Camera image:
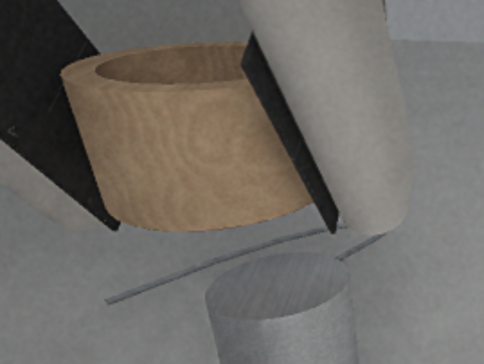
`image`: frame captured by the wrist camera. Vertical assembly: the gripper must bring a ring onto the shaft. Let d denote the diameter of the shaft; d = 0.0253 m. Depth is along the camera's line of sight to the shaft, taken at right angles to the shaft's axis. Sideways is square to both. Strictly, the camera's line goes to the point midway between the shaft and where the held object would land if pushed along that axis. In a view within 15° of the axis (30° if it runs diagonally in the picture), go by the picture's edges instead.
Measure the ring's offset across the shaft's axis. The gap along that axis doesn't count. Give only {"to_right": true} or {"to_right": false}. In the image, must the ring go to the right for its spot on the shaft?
{"to_right": true}

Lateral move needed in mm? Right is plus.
5.2 mm

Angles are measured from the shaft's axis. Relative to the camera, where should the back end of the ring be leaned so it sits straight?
Away from the camera

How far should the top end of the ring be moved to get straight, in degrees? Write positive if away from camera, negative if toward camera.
+3.8°

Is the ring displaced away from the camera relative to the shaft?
Yes

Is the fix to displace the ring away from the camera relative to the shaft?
No

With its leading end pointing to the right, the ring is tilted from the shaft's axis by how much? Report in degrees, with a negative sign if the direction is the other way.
1.2

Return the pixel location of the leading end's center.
(230, 183)

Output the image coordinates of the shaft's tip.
(280, 282)

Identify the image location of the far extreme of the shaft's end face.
(273, 254)

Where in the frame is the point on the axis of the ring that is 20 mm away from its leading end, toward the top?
(205, 68)

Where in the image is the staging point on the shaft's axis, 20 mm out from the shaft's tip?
(263, 183)

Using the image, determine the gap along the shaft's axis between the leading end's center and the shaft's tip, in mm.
19.9 mm

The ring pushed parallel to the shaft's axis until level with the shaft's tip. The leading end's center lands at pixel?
(249, 281)
